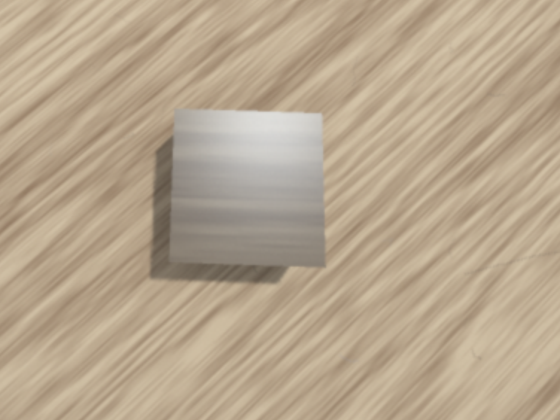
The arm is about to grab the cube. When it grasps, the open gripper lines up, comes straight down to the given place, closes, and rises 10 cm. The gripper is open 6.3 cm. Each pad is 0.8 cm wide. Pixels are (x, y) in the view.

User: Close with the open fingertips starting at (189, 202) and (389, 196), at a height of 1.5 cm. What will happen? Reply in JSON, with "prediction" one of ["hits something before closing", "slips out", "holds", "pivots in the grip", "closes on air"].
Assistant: {"prediction": "hits something before closing"}
